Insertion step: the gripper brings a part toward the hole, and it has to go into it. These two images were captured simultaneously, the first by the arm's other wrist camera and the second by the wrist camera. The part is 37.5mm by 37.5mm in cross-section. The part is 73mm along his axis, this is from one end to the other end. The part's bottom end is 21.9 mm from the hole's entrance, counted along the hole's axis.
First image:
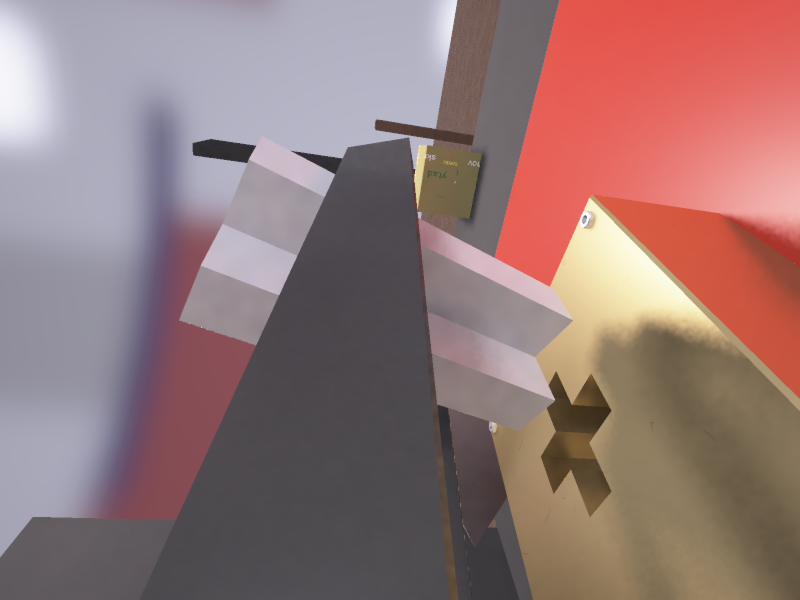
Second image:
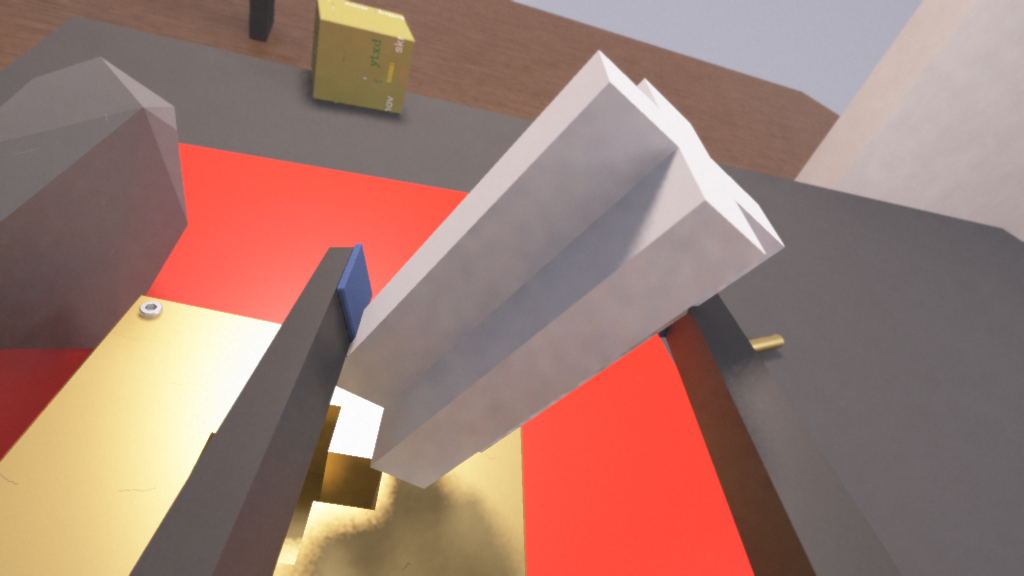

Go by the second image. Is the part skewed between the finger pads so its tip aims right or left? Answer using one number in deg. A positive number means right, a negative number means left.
-40
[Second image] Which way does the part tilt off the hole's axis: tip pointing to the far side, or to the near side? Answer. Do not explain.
far side
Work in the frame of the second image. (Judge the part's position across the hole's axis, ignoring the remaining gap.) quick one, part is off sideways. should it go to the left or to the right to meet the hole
to the left
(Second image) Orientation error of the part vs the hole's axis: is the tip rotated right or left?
left
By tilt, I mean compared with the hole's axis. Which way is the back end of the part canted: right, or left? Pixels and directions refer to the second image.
It's canted right.
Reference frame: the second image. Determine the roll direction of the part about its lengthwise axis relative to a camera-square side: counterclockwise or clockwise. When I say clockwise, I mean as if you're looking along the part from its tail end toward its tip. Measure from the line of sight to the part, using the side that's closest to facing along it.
counterclockwise
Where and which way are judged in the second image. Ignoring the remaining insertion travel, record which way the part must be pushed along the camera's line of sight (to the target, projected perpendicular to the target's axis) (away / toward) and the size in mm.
Toward, 7 mm
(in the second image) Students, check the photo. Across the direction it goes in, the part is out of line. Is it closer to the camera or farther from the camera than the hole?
Farther
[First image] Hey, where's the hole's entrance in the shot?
[571, 436]
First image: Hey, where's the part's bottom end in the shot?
[511, 355]
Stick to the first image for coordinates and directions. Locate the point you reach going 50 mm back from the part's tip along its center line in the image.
[332, 280]
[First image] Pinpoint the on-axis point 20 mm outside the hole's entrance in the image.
[502, 432]
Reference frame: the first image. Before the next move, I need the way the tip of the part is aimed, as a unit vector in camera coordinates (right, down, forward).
[0.84, 0.37, 0.39]
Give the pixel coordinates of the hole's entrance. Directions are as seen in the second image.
[292, 470]
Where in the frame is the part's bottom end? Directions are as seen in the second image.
[413, 396]
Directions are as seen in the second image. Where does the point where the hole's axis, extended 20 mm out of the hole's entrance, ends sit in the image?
[298, 414]
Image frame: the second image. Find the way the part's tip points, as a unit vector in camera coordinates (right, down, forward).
[-0.64, 0.57, 0.51]
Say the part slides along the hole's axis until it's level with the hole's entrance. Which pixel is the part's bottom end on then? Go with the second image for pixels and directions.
[394, 454]
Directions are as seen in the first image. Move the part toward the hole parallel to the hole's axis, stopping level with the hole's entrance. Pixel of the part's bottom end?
[591, 361]
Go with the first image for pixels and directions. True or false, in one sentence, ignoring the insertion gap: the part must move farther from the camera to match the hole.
True, it must move farther from the camera.
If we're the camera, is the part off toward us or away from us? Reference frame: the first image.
toward us
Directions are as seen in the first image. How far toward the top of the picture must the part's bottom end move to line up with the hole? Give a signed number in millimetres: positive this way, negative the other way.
-20
